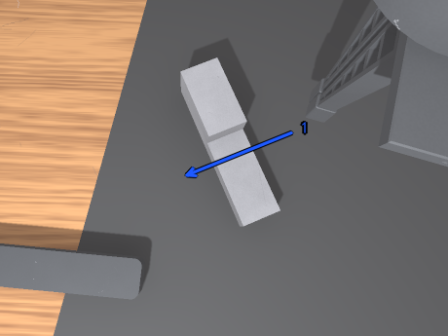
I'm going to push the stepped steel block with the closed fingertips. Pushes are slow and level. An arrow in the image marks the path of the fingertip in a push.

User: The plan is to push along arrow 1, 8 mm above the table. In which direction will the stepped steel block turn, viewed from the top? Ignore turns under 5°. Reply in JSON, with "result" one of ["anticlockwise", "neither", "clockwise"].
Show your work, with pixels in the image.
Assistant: The push goes from [291, 132] to [187, 175].
In the image, it goes mostly left.
The center of mass is at [222, 132].
The push's line passes below the center of mass.
Pushing left, below the center of mass, turns it clockwise.
Answer: {"result": "clockwise"}
